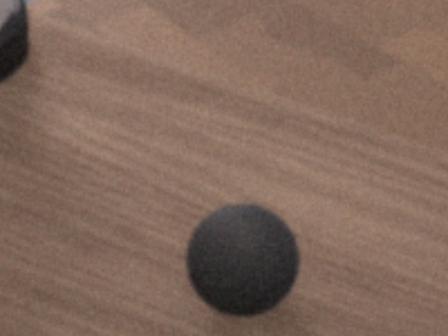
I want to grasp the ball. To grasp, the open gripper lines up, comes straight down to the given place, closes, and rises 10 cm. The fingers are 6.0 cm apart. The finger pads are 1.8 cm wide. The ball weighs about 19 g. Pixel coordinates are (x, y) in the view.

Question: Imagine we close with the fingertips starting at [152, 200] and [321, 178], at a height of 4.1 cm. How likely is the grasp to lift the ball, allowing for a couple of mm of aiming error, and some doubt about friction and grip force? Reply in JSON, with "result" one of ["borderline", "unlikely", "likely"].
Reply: {"result": "unlikely"}
